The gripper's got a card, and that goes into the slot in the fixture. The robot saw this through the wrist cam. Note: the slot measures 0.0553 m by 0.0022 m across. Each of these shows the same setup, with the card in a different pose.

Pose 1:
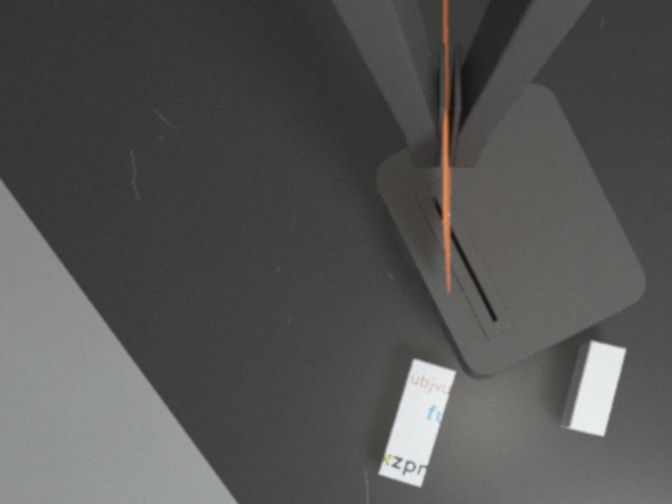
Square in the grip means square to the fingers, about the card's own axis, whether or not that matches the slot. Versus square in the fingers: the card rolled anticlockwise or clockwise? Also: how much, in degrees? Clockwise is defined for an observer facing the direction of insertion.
0 degrees

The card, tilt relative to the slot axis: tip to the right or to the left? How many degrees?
right, 1 degree

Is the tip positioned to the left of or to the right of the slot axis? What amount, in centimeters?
left, 0.7 cm

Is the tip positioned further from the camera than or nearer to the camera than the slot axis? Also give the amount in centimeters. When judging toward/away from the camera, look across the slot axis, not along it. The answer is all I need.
further, 1.2 cm
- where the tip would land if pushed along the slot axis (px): [448, 227]

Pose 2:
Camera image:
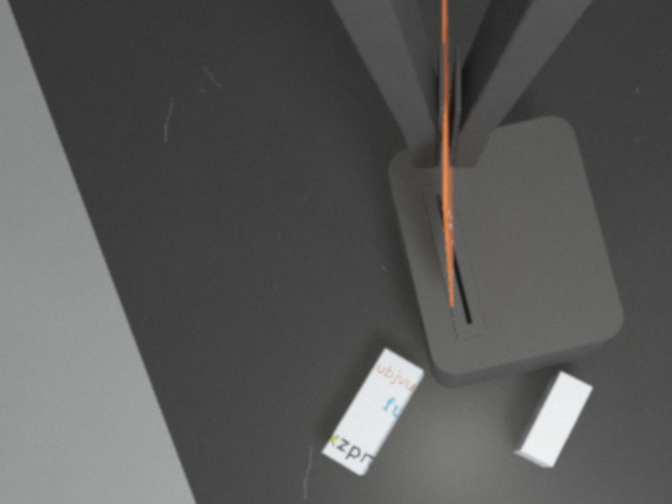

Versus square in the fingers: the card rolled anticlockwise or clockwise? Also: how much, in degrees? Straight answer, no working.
0 degrees

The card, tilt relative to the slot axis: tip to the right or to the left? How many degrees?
right, 3 degrees

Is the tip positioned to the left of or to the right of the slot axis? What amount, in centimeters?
left, 0.2 cm

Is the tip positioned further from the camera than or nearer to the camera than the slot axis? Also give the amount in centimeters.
further, 0.3 cm
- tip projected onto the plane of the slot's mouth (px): [450, 249]

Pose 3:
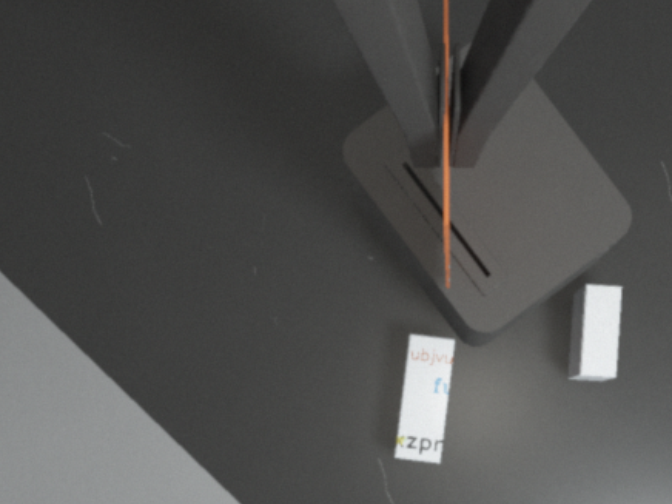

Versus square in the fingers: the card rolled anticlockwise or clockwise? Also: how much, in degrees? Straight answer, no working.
0 degrees

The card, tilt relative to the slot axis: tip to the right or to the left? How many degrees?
right, 2 degrees

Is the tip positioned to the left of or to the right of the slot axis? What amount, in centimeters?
0.0 cm

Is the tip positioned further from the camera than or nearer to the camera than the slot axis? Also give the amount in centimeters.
0.0 cm
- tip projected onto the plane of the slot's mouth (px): [447, 219]

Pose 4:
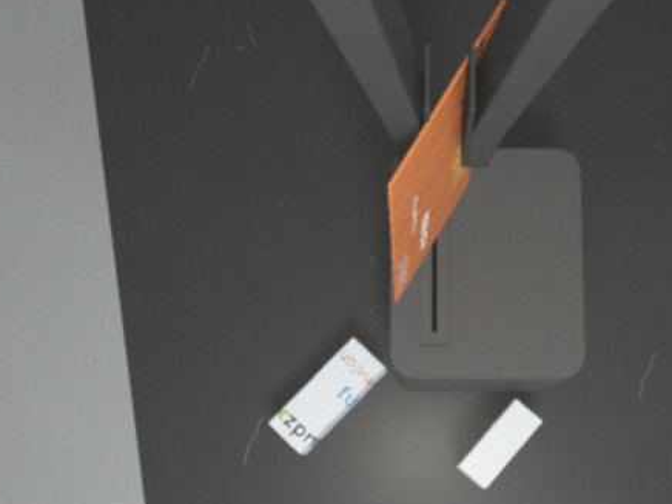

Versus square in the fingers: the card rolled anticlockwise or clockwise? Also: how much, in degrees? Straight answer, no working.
clockwise, 30 degrees

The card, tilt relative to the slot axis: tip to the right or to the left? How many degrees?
left, 1 degree

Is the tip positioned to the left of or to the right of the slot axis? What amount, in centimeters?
left, 0.2 cm

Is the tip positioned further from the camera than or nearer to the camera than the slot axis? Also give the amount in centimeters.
further, 0.4 cm
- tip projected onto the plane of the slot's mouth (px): [430, 256]

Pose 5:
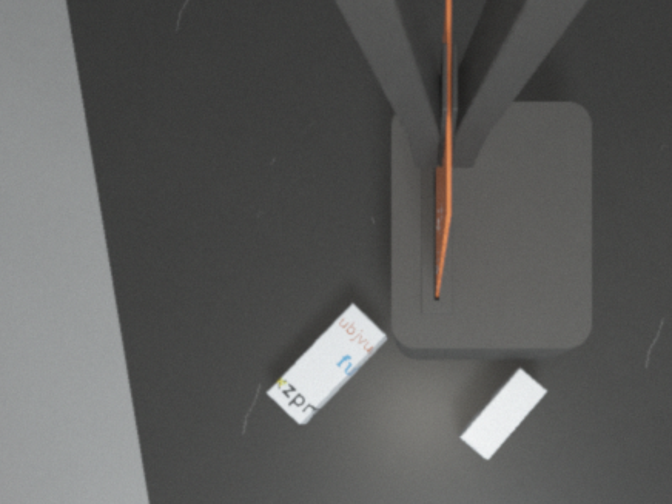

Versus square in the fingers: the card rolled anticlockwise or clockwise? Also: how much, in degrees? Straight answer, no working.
0 degrees

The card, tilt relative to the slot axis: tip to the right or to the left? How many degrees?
0 degrees

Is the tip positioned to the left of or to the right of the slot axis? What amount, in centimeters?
0.0 cm

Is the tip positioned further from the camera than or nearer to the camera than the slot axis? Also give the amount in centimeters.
0.0 cm
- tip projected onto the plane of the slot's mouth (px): [436, 229]

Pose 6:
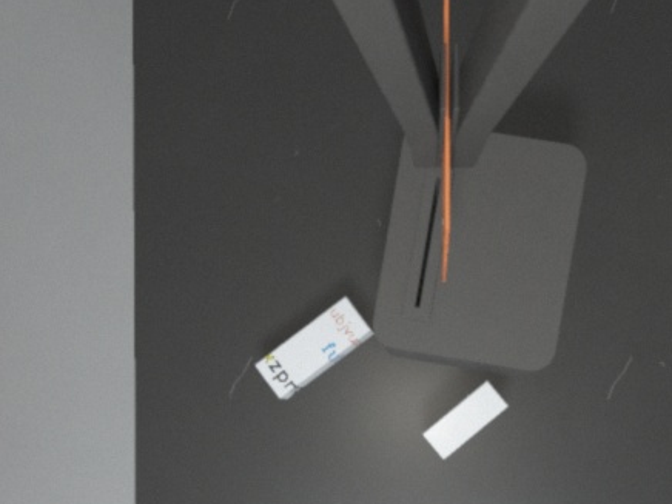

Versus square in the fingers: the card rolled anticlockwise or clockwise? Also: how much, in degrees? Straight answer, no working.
0 degrees

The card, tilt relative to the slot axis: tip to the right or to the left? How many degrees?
0 degrees

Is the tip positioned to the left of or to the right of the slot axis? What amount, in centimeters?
right, 0.6 cm

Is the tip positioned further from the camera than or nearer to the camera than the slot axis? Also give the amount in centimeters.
further, 0.6 cm
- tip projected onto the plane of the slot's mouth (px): [442, 229]

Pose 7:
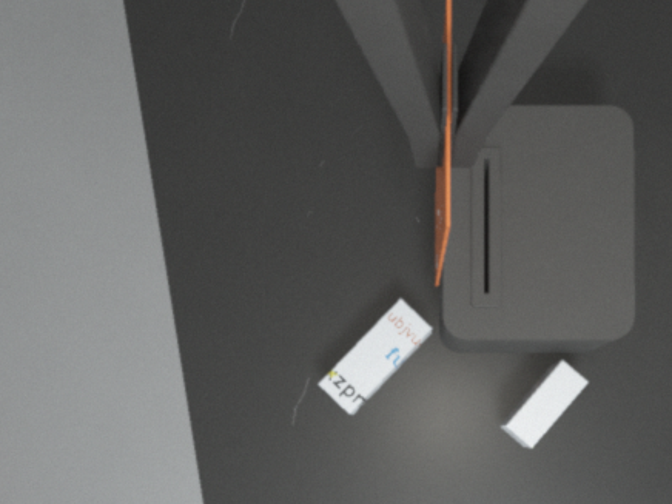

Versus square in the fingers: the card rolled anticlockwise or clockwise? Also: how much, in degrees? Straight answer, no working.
0 degrees

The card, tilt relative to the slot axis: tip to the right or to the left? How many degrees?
left, 1 degree

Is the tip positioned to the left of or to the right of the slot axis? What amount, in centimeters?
left, 2.0 cm

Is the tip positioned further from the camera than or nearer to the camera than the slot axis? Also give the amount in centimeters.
nearer, 0.5 cm
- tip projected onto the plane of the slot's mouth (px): [435, 227]

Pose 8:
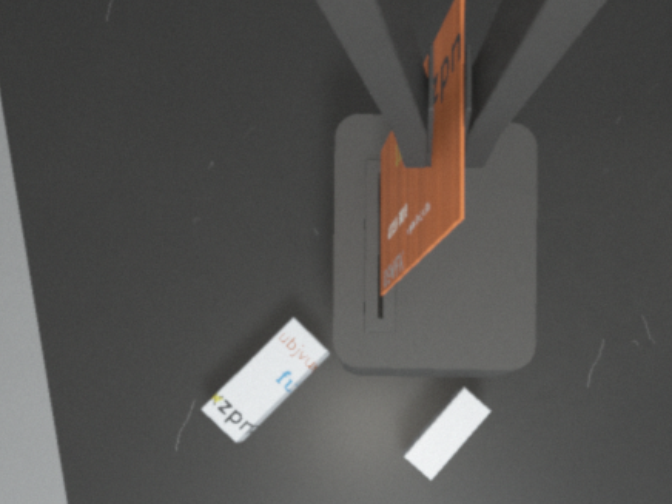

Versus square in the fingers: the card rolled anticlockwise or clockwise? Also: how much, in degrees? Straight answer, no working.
0 degrees

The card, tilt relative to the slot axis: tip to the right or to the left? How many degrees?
left, 11 degrees

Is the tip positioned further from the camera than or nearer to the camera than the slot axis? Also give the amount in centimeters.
further, 0.8 cm
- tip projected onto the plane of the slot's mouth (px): [381, 224]
